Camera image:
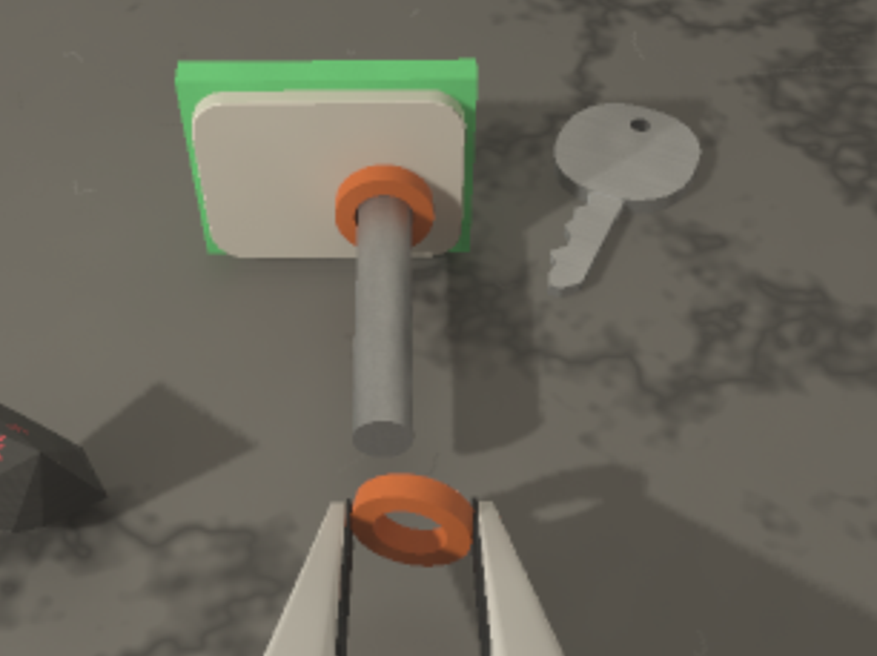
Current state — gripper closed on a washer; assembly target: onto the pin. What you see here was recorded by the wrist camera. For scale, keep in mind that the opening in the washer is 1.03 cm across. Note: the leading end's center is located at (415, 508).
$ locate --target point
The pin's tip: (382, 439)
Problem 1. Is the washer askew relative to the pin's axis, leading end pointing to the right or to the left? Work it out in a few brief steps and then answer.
Leading end at (415, 508)
10 mm back along its center line: (401, 569)
If it were straight, that would be at (416, 571)
The difference has a component of 14.8 px to the left
At about 7.45 px/mm, that's 14.8 / 7.45 = 2.0 mm
Its tail end leans asin(2.0 / 10) = 12° that way, so its leading end points to the right
Answer: right

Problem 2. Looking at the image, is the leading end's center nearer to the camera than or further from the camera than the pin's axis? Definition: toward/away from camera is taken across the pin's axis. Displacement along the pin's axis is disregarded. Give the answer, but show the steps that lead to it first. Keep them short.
Leading end at (415, 508), pin at (382, 439)
Gap along the axis ≈ 14.6 mm
Pushed straight on, it lands at (414, 425)
Its miss has a component of 14.1 px nearer to the camera
Scale that way ≈ 4.08 px/mm
Offset = 14.1 / 4.08 = 3.5 mm
Answer: nearer

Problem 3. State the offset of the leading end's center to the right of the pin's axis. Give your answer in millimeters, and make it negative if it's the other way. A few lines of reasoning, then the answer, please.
Leading end at (415, 508), pin at (382, 439)
Gap along the axis ≈ 14.6 mm
Pushed straight on, it lands at (414, 425)
Its miss has a component of 31.8 px to the right
Scale that way ≈ 6.79 px/mm
Offset = 31.8 / 6.79 = 4.7 mm
Answer: 4.7

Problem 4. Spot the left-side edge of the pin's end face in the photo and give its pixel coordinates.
(352, 439)

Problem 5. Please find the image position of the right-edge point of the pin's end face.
(413, 439)

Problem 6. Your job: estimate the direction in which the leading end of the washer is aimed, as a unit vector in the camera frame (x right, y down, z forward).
[0.19, -0.79, 0.59]

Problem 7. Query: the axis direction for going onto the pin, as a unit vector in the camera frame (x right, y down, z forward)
[-0.01, -0.80, 0.59]

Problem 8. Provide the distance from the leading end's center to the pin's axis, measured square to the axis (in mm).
5.8

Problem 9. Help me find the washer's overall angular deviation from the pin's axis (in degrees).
11
